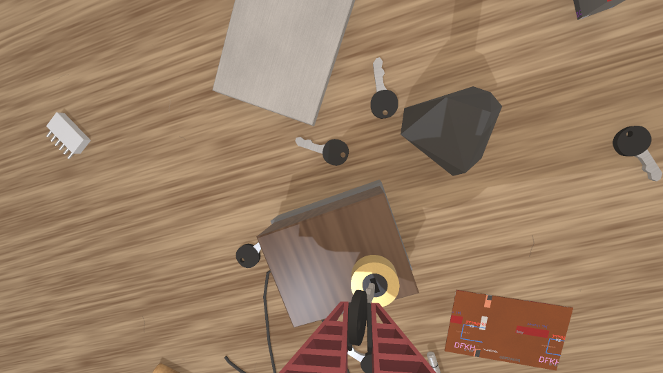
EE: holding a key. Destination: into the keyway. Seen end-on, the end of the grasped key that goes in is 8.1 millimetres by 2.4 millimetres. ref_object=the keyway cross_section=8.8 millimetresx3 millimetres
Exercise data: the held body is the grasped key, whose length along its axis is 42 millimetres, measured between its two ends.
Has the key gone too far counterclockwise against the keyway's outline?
No

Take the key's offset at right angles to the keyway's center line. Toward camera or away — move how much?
3.6 mm away from the camera.

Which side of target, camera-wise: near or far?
Near.

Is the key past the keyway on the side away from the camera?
No

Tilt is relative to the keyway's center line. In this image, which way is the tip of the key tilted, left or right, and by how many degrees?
Right, 12 degrees

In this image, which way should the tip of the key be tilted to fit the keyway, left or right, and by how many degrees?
Left, 12 degrees

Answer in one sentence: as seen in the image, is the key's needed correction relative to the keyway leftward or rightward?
Its needed correction is rightward.

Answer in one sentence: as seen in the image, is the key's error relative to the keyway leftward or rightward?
Its error is leftward.

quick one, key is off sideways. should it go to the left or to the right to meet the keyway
to the right

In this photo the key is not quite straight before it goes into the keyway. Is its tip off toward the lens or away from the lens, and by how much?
Away from the lens, 8°
